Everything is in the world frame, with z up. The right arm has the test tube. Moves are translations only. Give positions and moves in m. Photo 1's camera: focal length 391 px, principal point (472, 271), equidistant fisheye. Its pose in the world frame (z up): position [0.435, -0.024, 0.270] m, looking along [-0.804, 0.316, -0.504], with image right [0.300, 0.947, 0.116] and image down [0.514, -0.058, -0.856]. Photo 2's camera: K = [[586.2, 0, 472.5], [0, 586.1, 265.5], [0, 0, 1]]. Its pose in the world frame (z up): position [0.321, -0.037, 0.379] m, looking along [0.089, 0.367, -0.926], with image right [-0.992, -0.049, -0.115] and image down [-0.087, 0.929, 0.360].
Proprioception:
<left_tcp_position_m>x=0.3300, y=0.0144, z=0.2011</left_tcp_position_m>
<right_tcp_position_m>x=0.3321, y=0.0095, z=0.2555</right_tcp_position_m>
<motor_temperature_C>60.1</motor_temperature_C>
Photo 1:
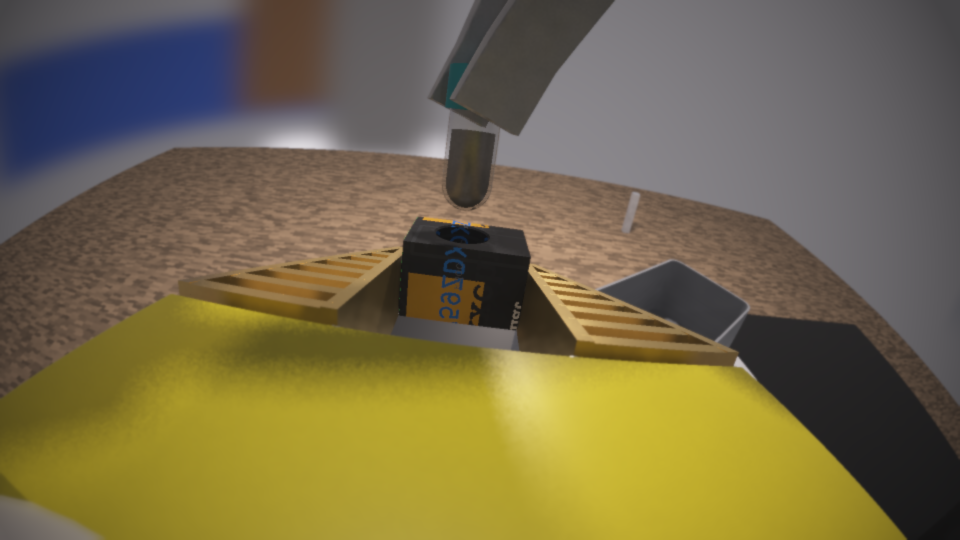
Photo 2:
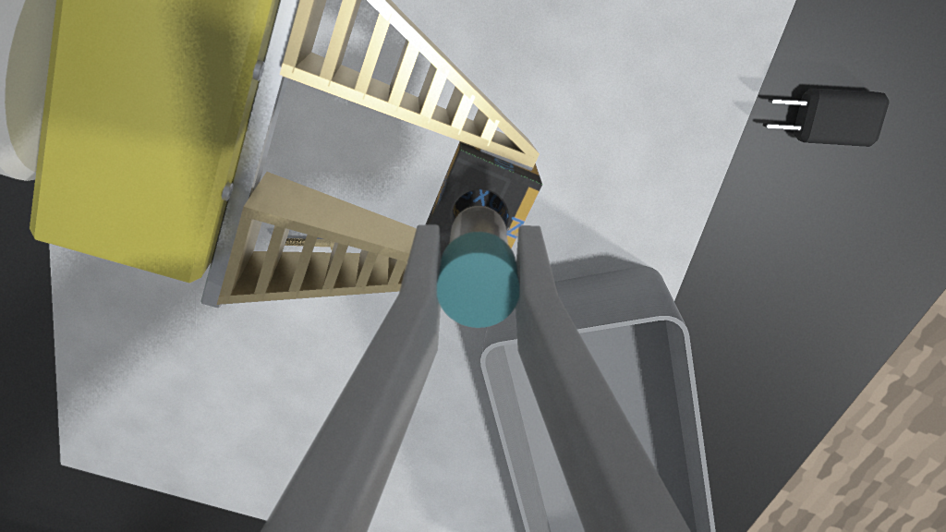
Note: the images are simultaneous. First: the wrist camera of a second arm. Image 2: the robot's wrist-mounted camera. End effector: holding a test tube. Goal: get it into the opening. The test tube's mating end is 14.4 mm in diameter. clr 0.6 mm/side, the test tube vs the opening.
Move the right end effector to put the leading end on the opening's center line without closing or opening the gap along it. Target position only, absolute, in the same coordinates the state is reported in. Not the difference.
x=0.3319, y=0.0100, z=0.2555
